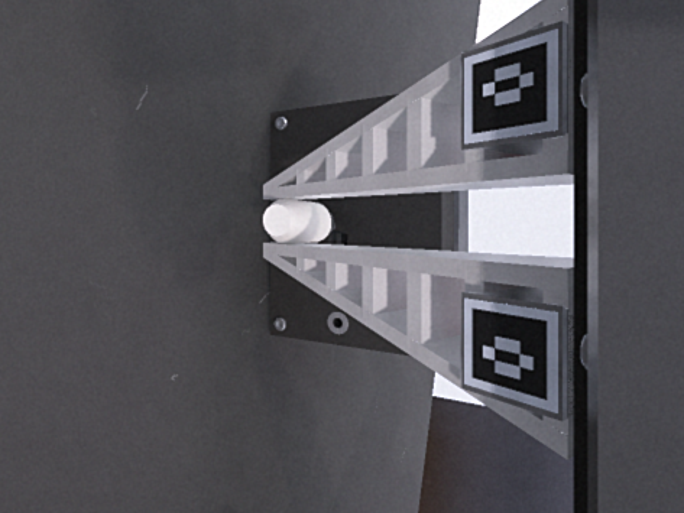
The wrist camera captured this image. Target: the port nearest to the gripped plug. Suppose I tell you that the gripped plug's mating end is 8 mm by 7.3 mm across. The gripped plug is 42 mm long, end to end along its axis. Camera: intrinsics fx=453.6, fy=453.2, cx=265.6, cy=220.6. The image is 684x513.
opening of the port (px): [338, 241]
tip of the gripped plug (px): [325, 222]
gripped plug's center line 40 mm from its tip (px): [280, 220]
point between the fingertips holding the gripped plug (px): [273, 221]
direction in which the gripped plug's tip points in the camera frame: [0.45, 0.02, 0.89]
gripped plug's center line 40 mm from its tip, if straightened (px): [270, 222]
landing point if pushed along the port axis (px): [337, 223]

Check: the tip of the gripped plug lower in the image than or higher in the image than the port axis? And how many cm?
higher, 0.73 cm

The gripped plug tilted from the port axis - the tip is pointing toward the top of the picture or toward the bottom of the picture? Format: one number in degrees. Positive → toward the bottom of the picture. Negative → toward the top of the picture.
1

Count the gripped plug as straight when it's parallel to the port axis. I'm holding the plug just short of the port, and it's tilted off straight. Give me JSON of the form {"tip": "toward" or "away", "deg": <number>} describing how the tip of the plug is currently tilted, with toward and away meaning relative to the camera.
{"tip": "away", "deg": 5}

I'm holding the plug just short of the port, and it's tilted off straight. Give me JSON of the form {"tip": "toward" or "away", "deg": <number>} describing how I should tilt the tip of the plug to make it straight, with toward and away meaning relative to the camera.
{"tip": "toward", "deg": 5}

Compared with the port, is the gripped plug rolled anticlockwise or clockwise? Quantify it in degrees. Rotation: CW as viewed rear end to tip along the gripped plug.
anticlockwise, 16 degrees

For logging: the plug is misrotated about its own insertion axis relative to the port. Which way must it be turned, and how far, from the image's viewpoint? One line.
clockwise 16 degrees
